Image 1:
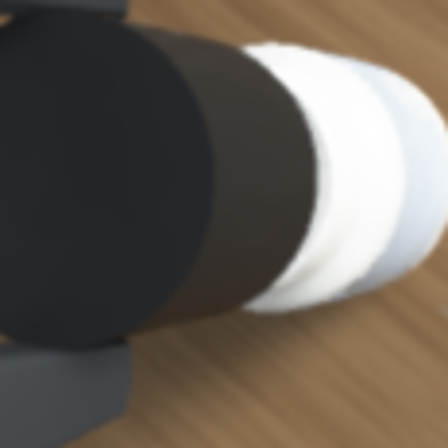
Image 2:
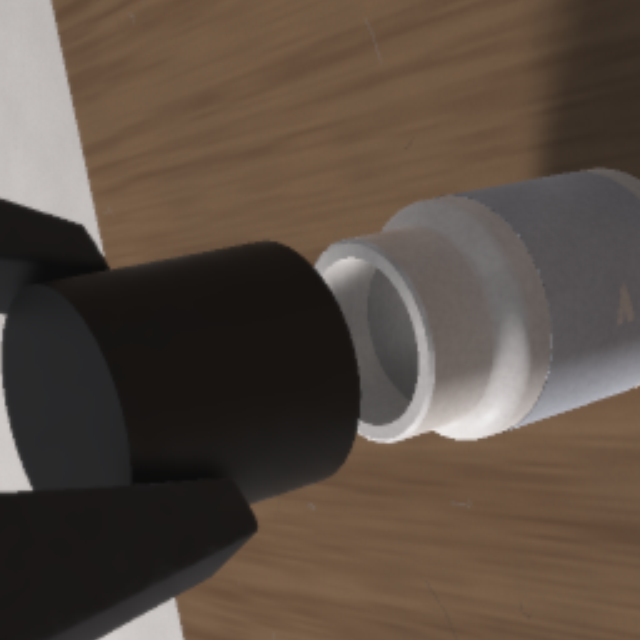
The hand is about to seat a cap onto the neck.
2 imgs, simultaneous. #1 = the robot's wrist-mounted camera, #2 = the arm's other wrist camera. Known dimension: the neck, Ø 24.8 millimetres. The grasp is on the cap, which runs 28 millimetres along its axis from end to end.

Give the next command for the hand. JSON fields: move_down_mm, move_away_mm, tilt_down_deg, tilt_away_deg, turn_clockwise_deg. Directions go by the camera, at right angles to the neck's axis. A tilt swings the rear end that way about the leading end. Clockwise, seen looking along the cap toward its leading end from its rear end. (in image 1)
{"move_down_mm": 0.0, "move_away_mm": 0.0, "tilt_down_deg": 0, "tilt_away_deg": 0, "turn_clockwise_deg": 0}
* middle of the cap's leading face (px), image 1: (185, 178)
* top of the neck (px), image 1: (226, 178)
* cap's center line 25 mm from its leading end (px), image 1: (71, 179)
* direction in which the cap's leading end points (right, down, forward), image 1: [0.29, 0.01, 0.96]
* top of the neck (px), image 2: (362, 342)
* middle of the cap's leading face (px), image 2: (285, 362)
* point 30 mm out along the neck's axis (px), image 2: (139, 400)
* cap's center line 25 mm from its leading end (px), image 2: (85, 414)
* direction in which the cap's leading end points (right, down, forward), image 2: [0.78, -0.22, 0.58]
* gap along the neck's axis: 11 mm
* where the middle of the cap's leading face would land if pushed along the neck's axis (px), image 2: (362, 342)
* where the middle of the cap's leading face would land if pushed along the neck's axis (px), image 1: (226, 178)
